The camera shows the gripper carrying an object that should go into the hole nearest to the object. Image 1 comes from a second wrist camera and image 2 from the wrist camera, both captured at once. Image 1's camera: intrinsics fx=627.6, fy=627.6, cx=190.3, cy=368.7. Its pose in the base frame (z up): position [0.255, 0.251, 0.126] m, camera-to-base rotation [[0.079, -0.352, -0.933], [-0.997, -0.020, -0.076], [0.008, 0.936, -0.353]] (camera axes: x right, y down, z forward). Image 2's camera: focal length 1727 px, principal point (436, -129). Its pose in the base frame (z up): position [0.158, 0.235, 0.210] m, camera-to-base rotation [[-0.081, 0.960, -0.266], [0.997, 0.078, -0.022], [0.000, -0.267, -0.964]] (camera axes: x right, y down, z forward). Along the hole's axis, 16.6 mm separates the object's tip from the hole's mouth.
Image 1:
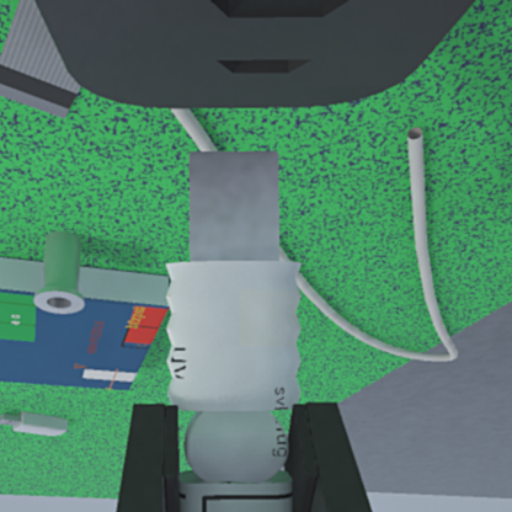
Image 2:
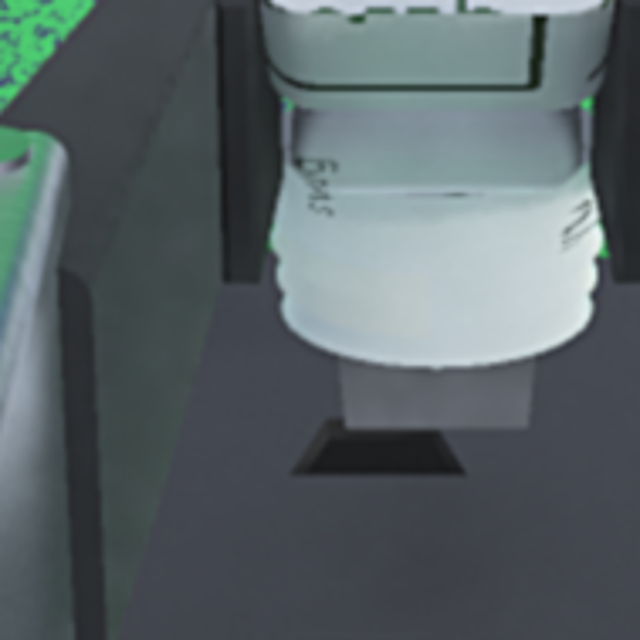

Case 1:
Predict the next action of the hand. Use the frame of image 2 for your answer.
Shift the object 5.6 mm left and 2.6 mm away from the camera. Then slide it straight in.

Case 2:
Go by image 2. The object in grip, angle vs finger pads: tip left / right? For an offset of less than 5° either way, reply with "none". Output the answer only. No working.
none
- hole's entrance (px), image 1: (262, 66)
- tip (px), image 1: (233, 155)
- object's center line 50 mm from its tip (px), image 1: (234, 427)
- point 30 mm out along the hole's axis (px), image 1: (262, 231)
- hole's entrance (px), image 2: (378, 446)
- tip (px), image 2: (436, 402)
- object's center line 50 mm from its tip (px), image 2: (436, 107)
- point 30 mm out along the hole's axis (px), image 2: (369, 313)
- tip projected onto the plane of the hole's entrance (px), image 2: (436, 470)
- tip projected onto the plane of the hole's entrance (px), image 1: (232, 61)

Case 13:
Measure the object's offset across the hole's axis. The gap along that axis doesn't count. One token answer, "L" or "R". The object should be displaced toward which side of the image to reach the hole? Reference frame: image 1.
R

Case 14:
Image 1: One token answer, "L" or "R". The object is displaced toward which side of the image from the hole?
L
